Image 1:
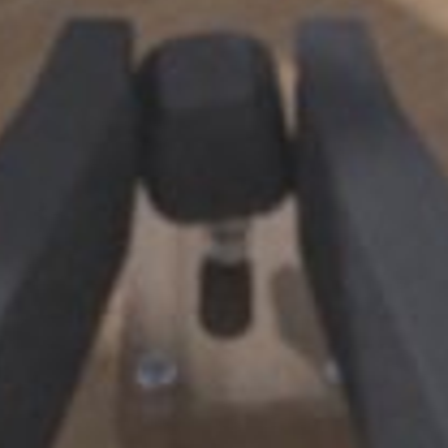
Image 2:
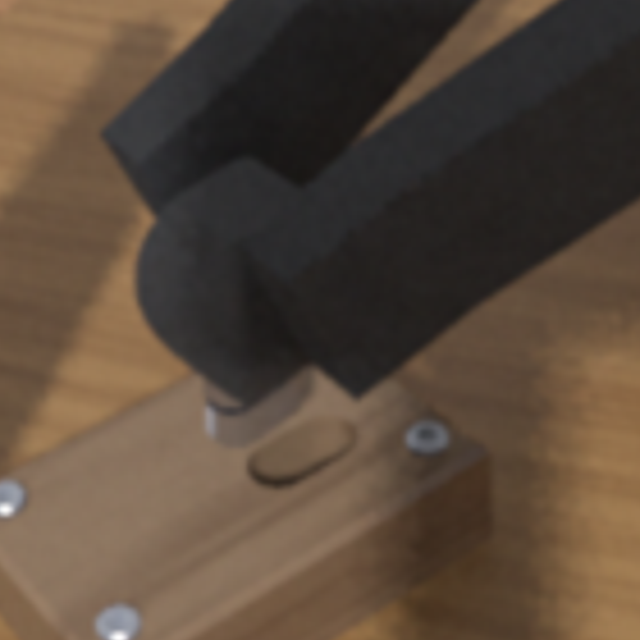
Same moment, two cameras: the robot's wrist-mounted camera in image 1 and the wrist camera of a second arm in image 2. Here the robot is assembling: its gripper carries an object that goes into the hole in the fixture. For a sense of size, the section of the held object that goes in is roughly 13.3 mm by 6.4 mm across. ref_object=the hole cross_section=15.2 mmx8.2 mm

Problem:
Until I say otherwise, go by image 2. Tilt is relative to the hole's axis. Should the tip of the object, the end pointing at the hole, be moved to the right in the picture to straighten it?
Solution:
Yes

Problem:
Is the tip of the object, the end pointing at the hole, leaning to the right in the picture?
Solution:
No

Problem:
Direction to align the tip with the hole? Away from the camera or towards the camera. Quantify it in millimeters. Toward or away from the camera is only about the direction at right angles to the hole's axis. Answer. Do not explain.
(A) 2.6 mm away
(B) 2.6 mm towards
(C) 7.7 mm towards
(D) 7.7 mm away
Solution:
A

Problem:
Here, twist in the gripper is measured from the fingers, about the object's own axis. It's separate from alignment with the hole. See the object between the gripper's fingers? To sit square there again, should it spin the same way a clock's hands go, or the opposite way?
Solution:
It should spin the same way as a clock's hands, by 7°.

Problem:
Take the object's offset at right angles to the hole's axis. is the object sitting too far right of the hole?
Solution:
no

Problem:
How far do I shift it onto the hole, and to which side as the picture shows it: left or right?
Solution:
4.9 mm to the right

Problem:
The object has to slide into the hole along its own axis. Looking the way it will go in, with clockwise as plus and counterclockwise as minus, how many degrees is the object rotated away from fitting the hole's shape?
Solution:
-7°

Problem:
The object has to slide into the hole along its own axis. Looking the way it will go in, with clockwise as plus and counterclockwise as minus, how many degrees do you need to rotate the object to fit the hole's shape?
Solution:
+7°

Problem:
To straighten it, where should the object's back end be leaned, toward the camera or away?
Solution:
It should be leaned away from the camera.

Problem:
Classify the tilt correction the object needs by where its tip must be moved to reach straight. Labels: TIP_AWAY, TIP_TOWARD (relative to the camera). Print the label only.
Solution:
TIP_TOWARD
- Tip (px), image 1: (228, 223)
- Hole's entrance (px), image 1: (226, 292)
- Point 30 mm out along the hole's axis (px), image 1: (223, 171)
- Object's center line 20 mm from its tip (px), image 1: (214, 138)
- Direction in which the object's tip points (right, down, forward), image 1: [0.07, 0.64, 0.77]
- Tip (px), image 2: (257, 415)
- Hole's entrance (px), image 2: (302, 451)
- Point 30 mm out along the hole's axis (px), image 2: (280, 263)
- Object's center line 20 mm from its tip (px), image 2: (247, 293)
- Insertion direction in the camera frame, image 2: [0.01, 0.86, 0.51]
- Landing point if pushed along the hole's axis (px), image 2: (265, 470)
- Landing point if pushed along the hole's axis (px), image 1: (228, 258)

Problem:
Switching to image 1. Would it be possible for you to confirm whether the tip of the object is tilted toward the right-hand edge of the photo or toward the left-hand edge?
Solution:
It is tilted toward the right-hand edge.

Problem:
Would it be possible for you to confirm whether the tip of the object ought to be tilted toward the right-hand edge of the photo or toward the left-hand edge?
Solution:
It ought to be tilted toward the left-hand edge.
